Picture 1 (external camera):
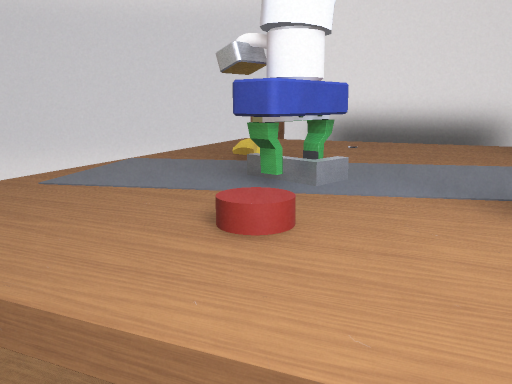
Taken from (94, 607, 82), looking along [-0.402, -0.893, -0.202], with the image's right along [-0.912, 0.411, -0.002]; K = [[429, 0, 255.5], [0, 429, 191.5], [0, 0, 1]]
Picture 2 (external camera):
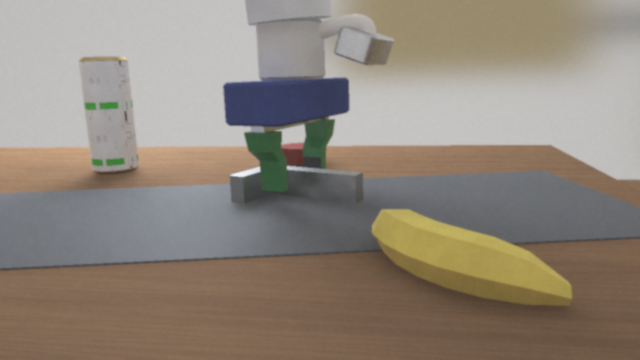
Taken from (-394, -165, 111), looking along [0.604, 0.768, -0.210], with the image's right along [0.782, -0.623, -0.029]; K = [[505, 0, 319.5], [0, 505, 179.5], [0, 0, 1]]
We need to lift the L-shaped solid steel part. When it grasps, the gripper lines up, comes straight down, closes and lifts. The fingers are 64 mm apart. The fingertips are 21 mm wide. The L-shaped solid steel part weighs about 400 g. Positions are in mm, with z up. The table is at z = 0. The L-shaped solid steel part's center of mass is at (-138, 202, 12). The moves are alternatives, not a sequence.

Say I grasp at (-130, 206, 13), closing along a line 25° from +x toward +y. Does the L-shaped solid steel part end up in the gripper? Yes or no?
Yes

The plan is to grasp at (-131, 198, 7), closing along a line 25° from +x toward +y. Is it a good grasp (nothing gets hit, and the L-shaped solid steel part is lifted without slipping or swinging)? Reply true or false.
true

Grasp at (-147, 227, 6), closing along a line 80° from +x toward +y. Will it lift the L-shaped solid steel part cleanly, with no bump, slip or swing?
Yes

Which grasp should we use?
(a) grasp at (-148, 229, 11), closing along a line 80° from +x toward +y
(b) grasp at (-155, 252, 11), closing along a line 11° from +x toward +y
(a)

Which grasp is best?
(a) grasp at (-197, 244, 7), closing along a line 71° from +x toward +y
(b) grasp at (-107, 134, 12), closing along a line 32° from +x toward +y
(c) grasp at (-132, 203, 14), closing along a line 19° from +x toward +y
(c)

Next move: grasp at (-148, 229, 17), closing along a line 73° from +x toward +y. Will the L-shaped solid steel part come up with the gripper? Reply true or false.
true
